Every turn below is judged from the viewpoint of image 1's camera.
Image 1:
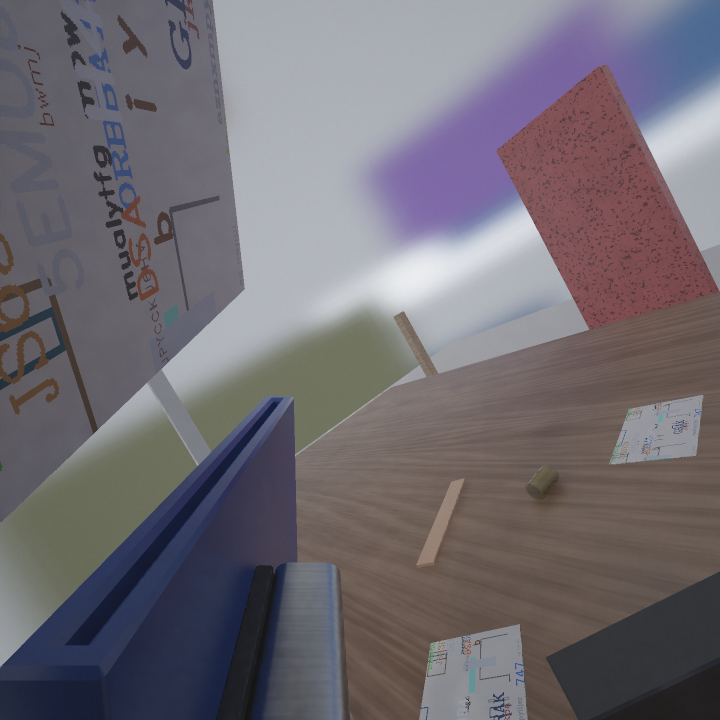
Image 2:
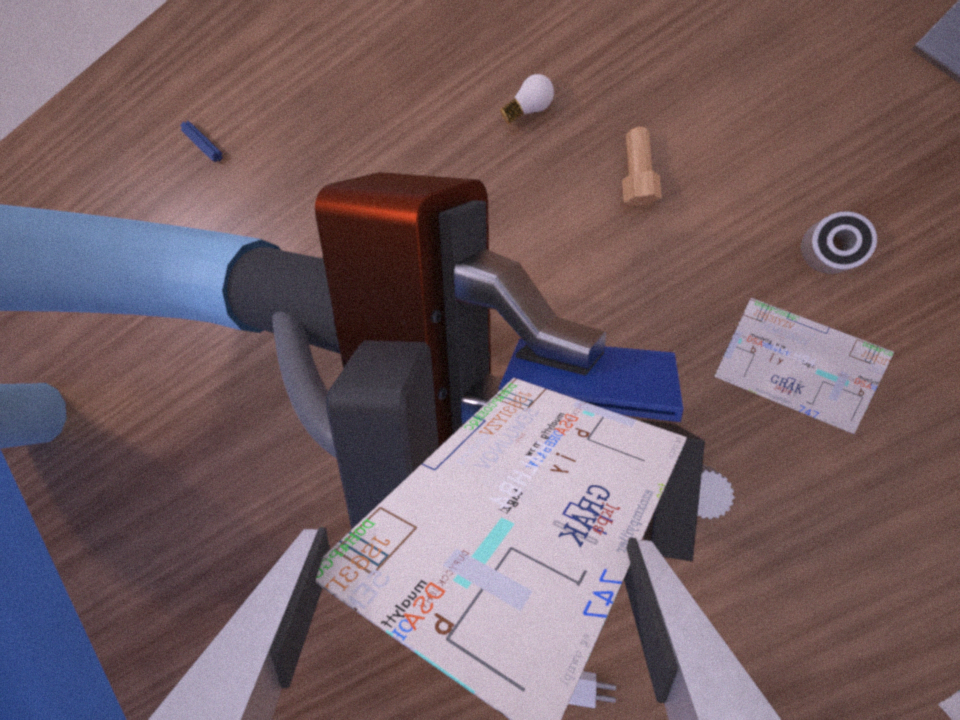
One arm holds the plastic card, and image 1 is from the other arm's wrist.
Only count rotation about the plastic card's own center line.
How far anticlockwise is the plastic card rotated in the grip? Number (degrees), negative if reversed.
1
